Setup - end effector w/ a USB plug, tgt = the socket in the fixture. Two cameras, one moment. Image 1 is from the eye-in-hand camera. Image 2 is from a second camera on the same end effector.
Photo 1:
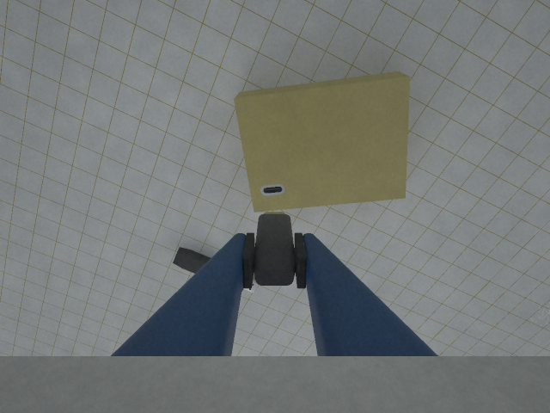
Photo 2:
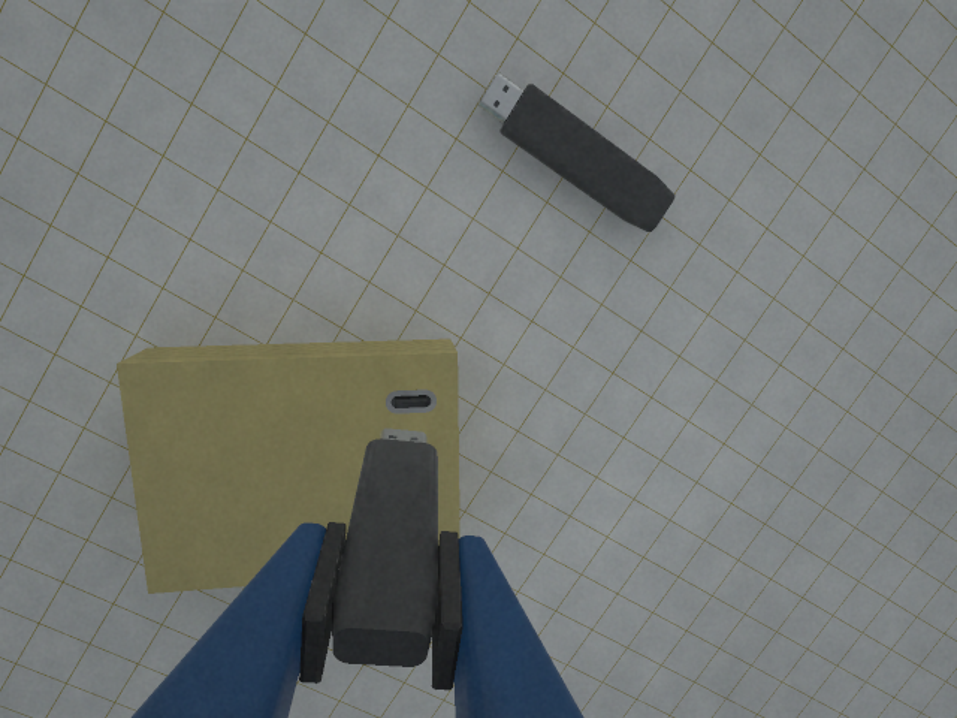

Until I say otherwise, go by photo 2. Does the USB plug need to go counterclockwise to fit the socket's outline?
Yes
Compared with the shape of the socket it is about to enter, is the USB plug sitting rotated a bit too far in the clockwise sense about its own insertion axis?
Yes
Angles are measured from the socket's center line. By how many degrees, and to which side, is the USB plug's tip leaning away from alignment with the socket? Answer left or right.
5 degrees, right
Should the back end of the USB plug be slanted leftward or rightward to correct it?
It should be slanted rightward.
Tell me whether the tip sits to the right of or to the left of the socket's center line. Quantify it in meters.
left, 0.0020 m
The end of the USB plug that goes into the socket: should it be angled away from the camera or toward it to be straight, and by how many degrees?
Away from the camera, 8°
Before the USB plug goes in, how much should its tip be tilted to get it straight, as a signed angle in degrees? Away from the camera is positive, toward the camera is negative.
+8°
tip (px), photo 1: (274, 214)
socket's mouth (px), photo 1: (272, 189)
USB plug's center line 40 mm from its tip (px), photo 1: (274, 262)
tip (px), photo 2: (403, 435)
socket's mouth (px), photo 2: (411, 401)
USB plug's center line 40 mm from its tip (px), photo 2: (386, 591)
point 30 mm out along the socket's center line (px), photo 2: (416, 451)
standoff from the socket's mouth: 0.0227 m
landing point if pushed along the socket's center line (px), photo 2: (401, 400)
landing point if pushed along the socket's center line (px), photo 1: (277, 190)
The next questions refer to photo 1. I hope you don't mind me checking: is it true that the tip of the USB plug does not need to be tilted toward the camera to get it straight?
No
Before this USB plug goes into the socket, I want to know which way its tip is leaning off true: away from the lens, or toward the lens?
Away from the lens
